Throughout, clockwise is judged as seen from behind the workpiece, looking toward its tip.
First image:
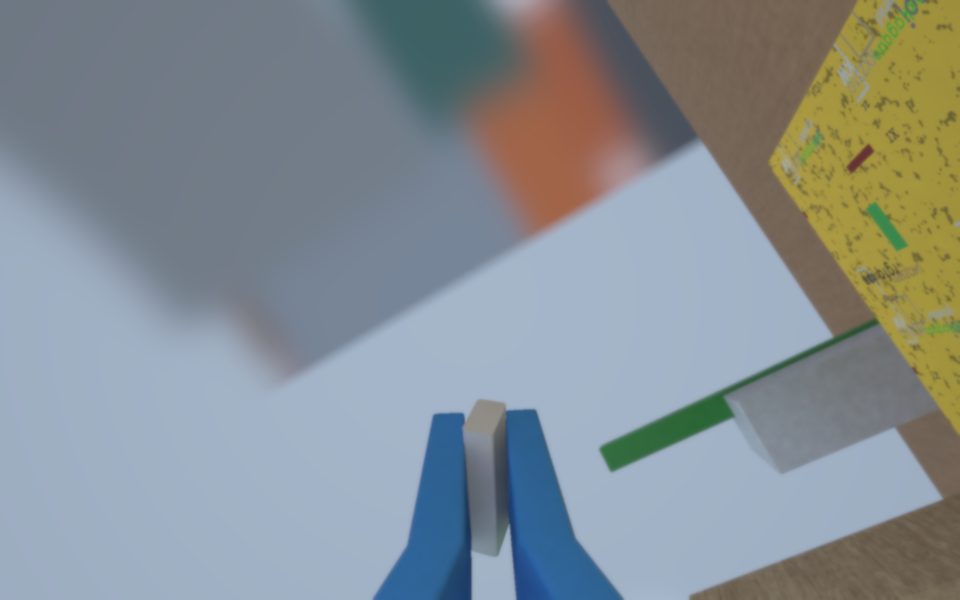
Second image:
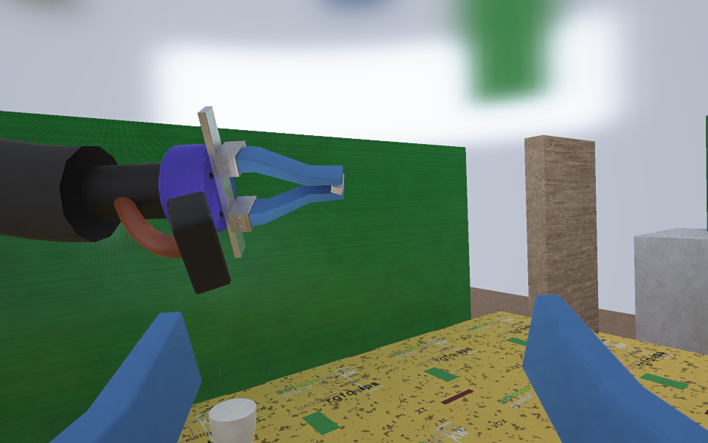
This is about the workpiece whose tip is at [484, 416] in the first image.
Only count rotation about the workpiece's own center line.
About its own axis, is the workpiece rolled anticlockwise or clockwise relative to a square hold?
anticlockwise
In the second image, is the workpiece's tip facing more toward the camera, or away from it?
toward
